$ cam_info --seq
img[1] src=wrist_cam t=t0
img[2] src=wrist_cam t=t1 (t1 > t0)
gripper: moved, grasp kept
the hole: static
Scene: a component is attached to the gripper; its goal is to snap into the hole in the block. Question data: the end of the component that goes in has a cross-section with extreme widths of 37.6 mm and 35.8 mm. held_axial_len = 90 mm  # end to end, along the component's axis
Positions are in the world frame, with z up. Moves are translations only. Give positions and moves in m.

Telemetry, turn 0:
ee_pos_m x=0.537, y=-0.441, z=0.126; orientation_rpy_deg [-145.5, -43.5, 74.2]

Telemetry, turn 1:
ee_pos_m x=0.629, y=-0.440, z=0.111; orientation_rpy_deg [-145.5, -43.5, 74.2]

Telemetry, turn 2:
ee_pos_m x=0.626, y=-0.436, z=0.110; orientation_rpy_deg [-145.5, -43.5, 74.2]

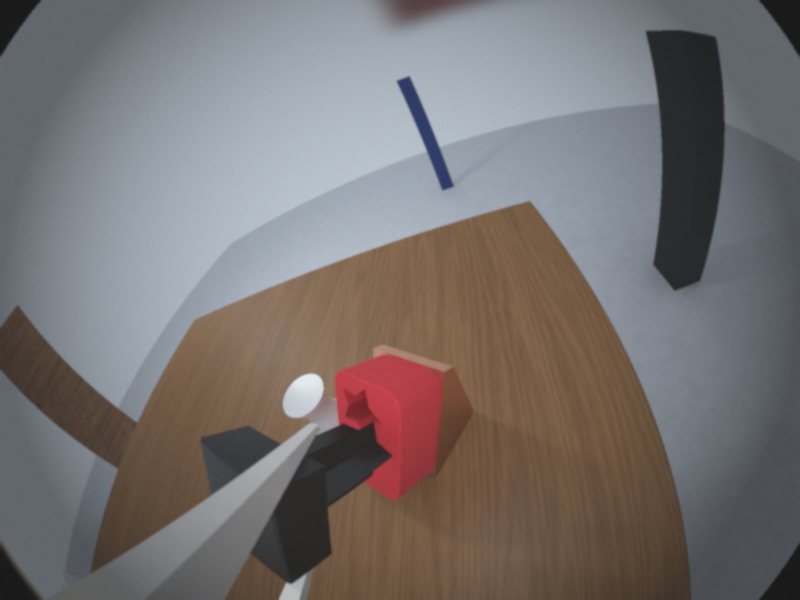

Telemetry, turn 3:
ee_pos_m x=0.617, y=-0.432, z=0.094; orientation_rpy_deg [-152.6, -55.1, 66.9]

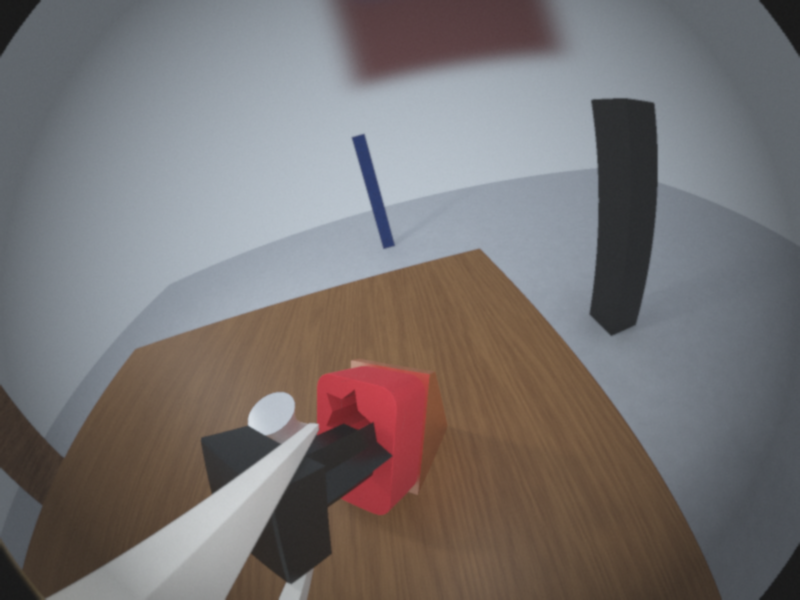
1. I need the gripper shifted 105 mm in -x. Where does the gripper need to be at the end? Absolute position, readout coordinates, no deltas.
x=0.512, y=-0.432, z=0.094
